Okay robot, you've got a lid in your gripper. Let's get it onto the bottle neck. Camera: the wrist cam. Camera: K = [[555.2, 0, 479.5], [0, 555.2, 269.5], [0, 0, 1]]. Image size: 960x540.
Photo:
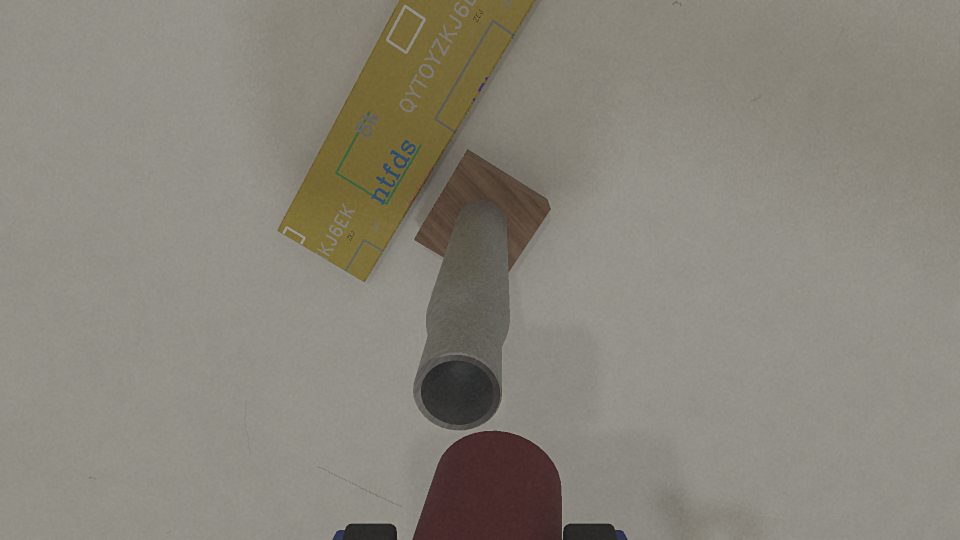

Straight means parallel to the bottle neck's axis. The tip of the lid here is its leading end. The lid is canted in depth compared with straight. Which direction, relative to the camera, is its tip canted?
Away from the camera

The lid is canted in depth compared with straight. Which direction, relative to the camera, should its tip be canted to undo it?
Toward the camera

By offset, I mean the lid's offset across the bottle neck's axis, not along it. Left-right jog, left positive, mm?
7.7 mm

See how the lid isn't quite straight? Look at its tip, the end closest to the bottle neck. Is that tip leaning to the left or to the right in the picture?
Right

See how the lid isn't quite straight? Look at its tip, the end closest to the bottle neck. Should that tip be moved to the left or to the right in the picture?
Left

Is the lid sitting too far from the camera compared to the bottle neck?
Yes
